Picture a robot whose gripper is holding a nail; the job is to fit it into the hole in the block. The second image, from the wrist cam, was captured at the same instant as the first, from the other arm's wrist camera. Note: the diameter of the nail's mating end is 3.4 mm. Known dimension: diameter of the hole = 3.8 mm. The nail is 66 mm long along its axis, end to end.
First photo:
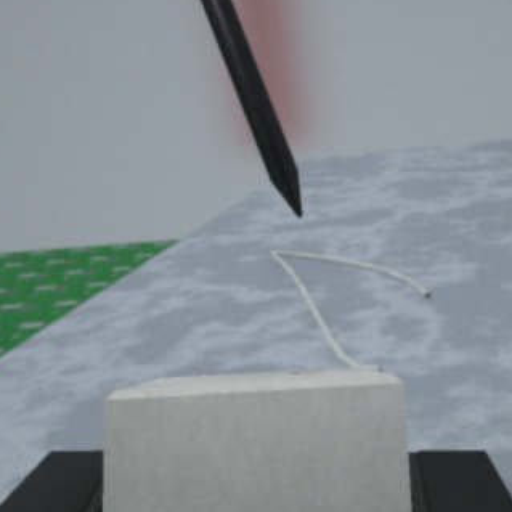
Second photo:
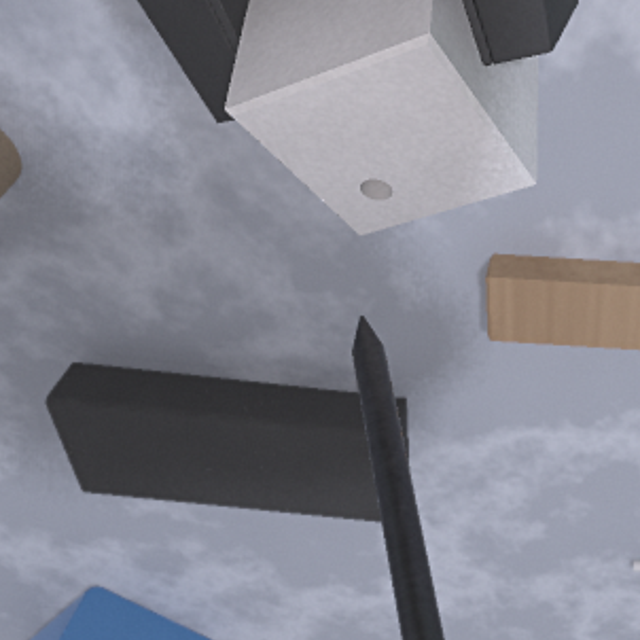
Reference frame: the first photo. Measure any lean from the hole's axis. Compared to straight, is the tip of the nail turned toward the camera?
No
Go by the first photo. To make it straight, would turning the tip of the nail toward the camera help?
Yes
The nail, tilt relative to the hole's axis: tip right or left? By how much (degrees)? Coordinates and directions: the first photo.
right, 19°
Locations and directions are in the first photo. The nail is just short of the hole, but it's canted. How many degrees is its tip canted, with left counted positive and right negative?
-19°
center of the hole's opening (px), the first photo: x=306, y=372
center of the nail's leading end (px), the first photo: x=300, y=217
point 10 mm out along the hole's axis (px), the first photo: x=303, y=281
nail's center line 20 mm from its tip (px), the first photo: x=238, y=56
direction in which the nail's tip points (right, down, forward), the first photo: [0.36, 0.93, -0.04]
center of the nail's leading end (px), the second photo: x=361, y=316
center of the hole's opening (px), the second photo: x=376, y=189
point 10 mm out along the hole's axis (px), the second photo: x=368, y=260
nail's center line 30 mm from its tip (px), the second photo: x=406, y=553
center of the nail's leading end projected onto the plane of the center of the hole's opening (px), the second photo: x=376, y=190
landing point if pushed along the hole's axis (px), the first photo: x=306, y=372
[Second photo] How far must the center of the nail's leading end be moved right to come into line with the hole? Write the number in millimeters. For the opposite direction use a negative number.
0
